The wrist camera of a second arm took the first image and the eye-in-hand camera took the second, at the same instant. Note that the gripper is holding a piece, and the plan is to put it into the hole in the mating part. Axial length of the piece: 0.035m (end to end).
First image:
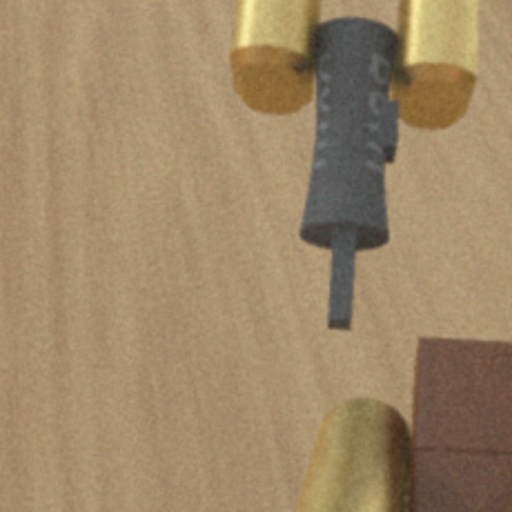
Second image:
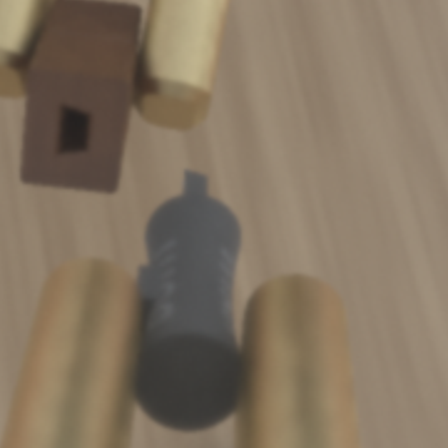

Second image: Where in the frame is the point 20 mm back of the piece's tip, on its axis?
(191, 289)

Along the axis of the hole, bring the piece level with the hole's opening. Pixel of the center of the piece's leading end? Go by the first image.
(337, 352)

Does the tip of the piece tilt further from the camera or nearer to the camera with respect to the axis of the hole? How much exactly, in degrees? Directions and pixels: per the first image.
2° nearer

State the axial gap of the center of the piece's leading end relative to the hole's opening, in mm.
3.1

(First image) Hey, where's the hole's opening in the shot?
(469, 353)

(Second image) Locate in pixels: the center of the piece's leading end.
(194, 190)

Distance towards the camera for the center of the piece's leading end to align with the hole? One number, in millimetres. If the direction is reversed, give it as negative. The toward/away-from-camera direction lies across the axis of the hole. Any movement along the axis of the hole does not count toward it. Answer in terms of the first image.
3.8

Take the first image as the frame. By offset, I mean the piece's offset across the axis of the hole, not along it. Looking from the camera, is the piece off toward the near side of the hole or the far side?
Far side

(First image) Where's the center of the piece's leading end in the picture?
(339, 324)

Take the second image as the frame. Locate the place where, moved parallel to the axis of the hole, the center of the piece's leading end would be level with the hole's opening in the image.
(195, 177)

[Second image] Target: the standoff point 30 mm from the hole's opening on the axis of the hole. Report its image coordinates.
(39, 269)

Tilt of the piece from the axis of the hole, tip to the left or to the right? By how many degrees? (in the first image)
1° right

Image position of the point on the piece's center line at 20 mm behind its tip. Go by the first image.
(349, 156)

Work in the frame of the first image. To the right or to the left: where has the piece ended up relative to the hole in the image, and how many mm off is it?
To the left, 14.3 mm

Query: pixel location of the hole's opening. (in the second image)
(73, 132)

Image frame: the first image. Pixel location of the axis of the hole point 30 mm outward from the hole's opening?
(481, 95)
